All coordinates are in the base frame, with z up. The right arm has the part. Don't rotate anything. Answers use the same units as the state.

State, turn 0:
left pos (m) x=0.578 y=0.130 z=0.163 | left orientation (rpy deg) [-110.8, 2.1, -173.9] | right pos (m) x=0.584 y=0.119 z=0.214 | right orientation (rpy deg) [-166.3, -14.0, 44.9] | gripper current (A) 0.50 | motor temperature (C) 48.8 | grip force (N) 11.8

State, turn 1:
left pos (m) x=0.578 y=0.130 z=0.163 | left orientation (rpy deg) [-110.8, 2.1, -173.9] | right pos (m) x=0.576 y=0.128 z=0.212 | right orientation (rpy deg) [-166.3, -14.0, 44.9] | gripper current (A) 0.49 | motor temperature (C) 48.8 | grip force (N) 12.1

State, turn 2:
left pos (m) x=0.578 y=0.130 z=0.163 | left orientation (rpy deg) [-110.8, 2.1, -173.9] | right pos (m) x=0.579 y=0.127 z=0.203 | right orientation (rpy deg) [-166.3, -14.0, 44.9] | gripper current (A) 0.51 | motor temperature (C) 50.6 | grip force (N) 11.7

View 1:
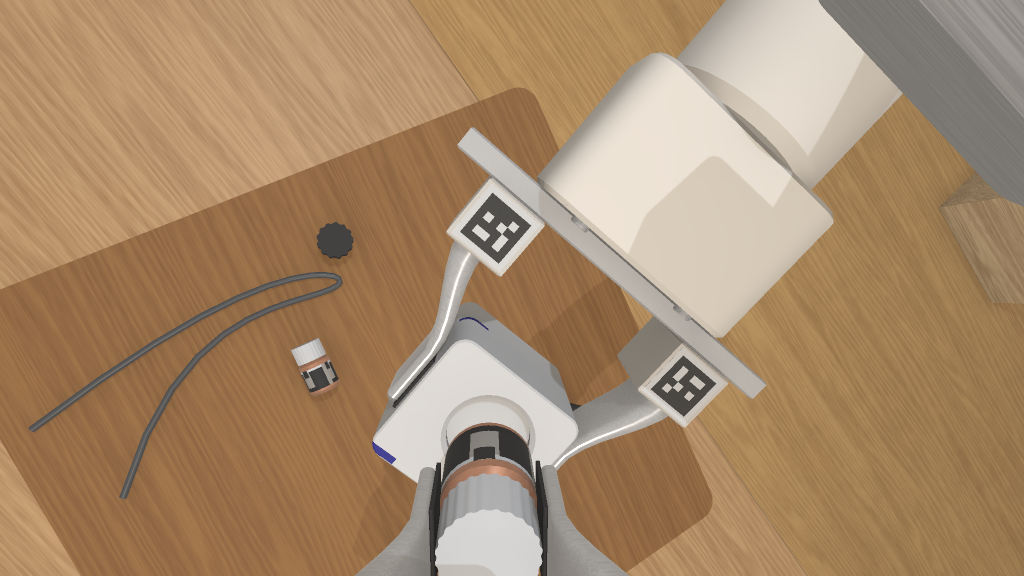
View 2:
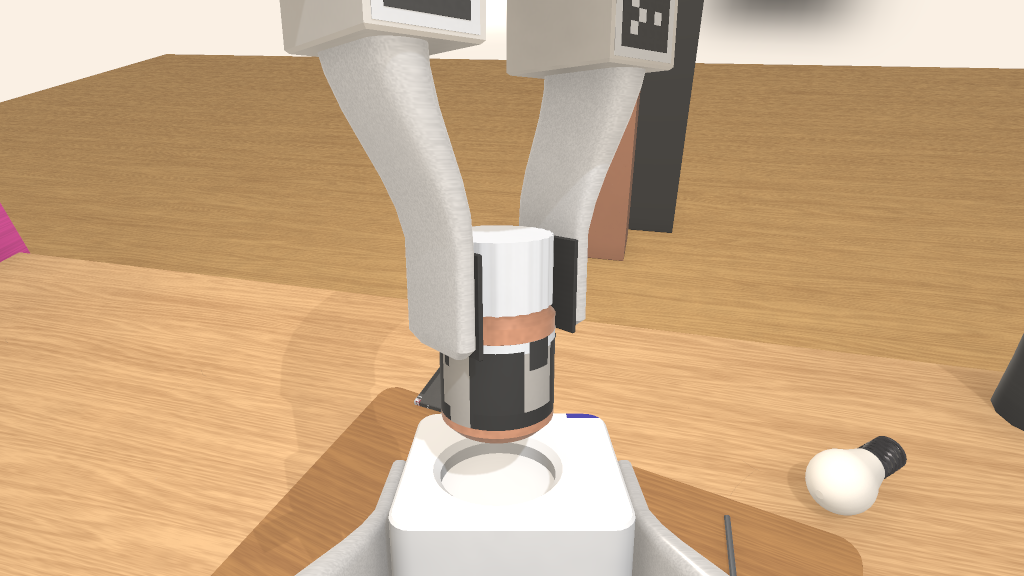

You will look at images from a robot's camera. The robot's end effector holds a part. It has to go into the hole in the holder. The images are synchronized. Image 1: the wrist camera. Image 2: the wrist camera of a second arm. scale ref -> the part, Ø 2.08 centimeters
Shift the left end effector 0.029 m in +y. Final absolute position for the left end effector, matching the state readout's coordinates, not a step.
x=0.578 y=0.159 z=0.163
